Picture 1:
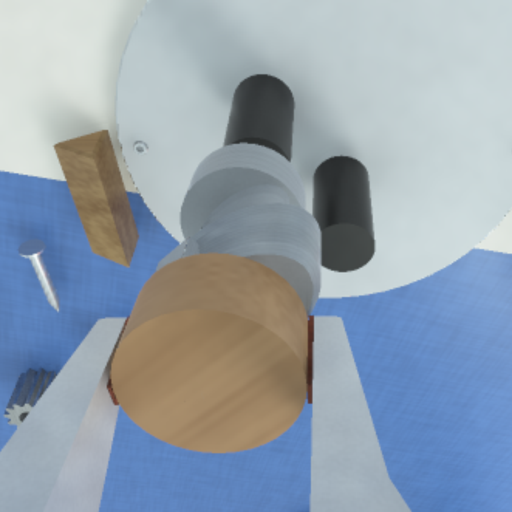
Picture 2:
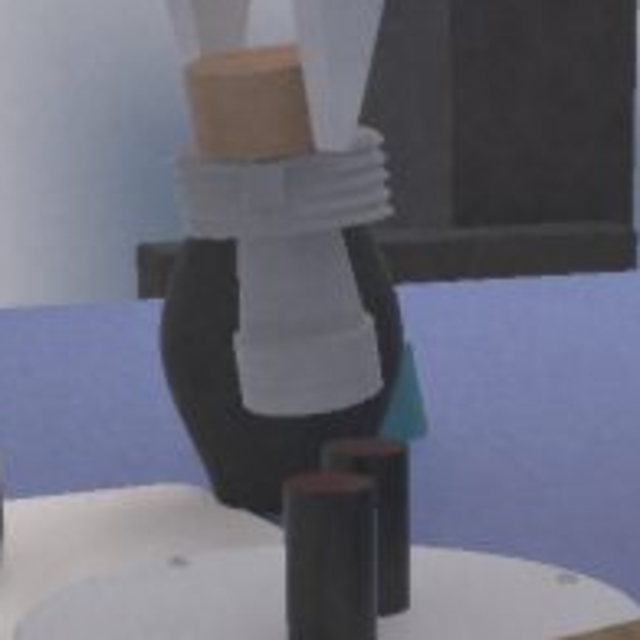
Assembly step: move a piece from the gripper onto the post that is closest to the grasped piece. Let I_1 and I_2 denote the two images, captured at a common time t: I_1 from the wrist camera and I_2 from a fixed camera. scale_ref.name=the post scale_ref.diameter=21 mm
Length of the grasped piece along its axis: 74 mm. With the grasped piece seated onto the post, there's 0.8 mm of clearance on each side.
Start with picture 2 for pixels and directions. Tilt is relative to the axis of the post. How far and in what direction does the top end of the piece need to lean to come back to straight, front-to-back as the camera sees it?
5.3° away from the camera
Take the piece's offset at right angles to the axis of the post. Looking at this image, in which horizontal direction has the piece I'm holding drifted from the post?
To the left.
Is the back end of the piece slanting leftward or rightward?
It slants leftward.
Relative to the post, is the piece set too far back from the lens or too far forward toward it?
Too far forward toward the lens, 3 mm.
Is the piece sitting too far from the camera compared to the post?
No
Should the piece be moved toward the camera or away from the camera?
away from the camera
